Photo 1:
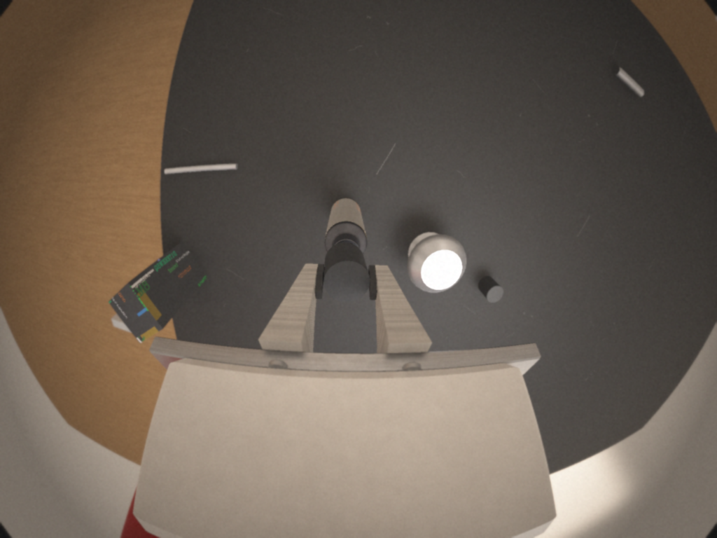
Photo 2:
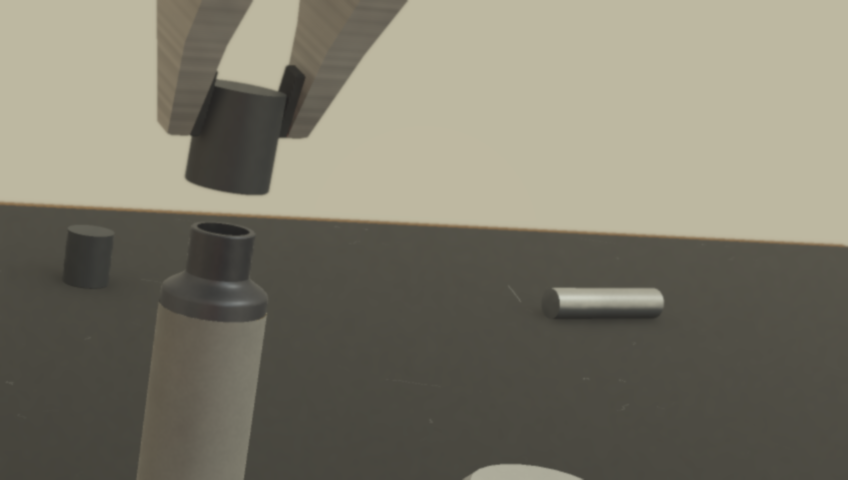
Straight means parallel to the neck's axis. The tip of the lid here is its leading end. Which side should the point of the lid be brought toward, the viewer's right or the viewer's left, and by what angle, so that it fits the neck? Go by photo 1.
The viewer's right, 3°

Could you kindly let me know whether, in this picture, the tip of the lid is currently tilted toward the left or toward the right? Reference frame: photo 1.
The tip is tilted toward the left.

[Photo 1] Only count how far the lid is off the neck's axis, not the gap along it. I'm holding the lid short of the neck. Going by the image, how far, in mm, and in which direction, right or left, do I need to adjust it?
1 mm, right

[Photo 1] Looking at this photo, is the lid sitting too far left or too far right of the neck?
It's sitting too far left.

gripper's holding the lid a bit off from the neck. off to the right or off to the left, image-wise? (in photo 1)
to the left
